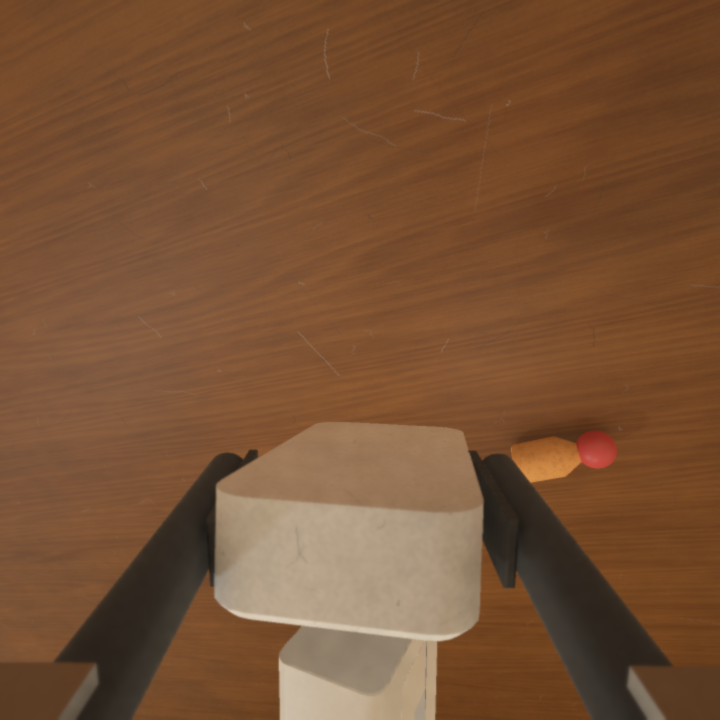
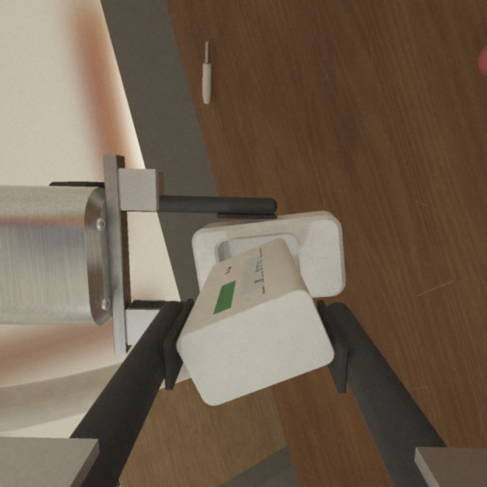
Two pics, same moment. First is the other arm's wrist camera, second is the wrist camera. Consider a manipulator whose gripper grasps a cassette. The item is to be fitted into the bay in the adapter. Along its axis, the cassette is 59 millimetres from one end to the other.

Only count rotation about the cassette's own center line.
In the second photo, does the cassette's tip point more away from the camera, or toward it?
Away
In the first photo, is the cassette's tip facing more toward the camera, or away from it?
Toward
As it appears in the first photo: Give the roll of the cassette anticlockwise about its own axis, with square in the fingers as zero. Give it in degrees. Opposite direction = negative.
-24
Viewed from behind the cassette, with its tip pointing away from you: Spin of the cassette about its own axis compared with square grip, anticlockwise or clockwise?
Anticlockwise
